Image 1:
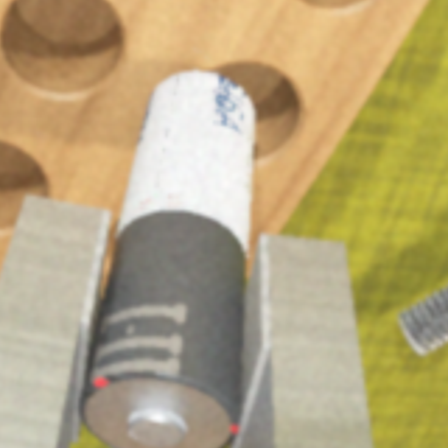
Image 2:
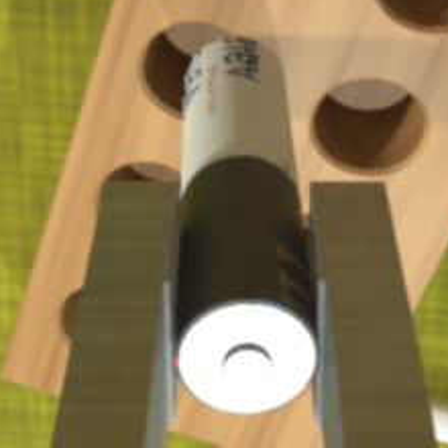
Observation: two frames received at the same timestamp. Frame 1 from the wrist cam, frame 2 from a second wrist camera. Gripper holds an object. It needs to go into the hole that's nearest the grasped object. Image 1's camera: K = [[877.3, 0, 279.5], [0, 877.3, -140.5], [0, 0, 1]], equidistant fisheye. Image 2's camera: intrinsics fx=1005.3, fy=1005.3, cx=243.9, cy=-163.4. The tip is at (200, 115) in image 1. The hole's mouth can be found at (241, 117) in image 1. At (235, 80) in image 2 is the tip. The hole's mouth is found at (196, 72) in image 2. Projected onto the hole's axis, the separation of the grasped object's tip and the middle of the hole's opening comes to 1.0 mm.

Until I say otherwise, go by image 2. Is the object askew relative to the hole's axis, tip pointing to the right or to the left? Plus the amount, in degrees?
6 degrees left

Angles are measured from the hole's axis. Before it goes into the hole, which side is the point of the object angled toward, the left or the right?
It's angled toward the left.

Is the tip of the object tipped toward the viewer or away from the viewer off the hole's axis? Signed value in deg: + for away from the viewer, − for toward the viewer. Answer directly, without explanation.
5
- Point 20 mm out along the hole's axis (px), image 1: (258, 206)
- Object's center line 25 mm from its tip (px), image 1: (182, 241)
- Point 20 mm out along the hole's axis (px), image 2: (174, 164)
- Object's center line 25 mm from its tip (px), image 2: (240, 192)
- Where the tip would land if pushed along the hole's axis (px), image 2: (235, 75)
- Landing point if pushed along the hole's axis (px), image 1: (199, 111)

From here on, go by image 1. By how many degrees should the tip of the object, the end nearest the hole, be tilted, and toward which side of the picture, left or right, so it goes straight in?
8° to the left

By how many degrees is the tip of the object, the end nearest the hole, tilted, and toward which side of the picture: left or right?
8° to the right

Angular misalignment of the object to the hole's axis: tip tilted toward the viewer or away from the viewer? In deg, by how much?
1 degree toward
